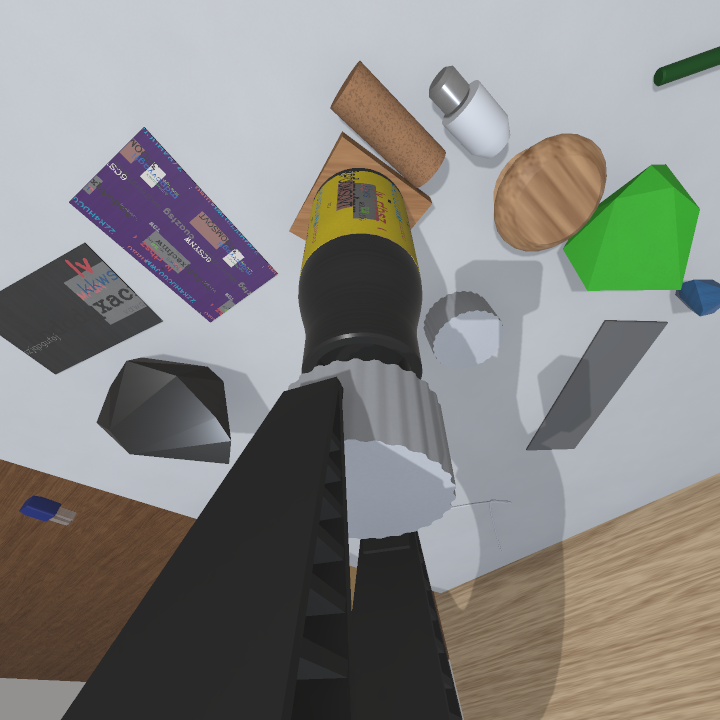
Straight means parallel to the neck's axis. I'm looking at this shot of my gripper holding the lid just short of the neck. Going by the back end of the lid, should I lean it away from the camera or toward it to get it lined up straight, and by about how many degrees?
Away from the camera, 6°
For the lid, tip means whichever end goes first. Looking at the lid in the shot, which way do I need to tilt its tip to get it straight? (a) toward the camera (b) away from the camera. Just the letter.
a
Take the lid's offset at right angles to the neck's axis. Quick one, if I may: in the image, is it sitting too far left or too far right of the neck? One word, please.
left
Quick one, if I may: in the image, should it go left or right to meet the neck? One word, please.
right
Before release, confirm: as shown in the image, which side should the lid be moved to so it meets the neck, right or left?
Right
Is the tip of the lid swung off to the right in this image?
Yes.
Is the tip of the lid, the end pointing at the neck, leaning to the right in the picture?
Yes
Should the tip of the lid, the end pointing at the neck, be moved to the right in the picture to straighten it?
No
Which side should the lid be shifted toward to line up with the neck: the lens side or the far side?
the far side
